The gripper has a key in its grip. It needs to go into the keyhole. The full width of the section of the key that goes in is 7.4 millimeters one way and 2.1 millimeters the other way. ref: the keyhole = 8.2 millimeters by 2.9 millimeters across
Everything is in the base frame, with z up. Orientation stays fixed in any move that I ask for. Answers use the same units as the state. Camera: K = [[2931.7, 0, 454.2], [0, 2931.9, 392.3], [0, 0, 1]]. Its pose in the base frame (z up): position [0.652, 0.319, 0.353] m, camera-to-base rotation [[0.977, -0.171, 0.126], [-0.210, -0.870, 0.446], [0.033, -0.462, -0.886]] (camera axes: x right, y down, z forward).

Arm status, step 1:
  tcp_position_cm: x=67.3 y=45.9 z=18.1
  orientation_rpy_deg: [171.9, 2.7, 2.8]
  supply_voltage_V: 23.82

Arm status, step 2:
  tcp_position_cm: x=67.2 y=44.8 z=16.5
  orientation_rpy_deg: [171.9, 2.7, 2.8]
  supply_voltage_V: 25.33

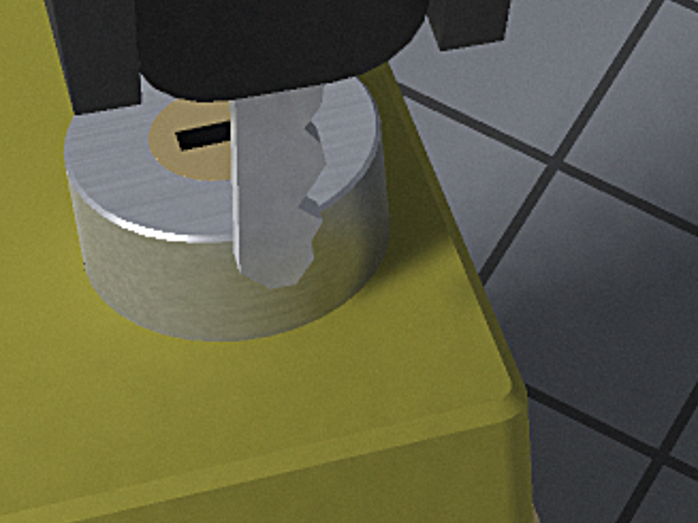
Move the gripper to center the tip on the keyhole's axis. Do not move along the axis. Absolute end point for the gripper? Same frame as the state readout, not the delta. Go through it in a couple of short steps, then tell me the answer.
Now at x=67.2 y=44.8 z=16.5
Move by x=-0.2 y=2.1 z=-0.7
x: 67.2 - 0.2 = 67.0
y: 44.8 + 2.1 = 46.9
z: 16.5 - 0.7 = 15.8
Answer: x=67.0 y=46.9 z=15.8
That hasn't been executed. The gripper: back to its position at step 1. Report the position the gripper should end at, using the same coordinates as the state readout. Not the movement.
x=67.3 y=45.9 z=18.1
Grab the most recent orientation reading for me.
[171.9, 2.7, 2.8]
